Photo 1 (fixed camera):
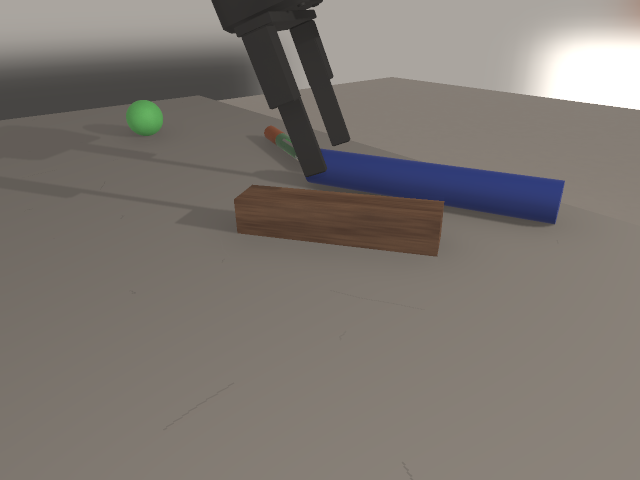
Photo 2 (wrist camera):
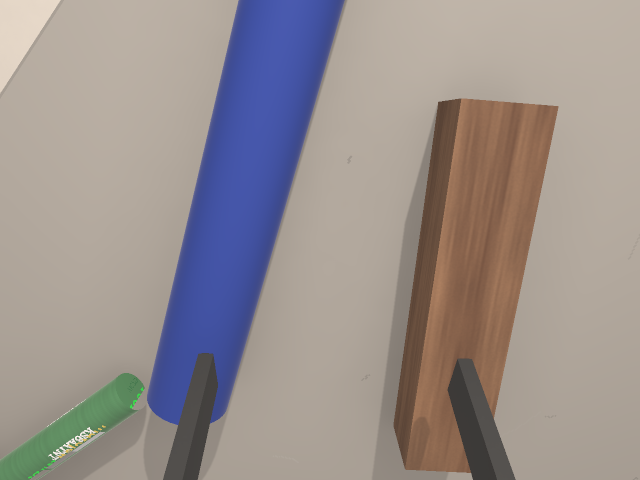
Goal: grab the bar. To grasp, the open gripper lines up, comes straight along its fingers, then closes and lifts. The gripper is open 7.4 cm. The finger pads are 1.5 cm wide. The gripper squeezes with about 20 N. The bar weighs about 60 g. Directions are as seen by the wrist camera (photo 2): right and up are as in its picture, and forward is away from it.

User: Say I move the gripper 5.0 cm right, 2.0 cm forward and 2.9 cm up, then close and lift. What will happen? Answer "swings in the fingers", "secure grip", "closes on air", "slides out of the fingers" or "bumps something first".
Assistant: secure grip

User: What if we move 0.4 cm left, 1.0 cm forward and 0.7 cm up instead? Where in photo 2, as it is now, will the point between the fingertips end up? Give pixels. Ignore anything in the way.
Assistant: (322, 340)

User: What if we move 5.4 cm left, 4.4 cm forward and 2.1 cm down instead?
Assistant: (202, 388)

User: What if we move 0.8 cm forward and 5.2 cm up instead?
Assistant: (333, 205)

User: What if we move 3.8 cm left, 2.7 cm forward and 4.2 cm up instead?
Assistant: (230, 236)
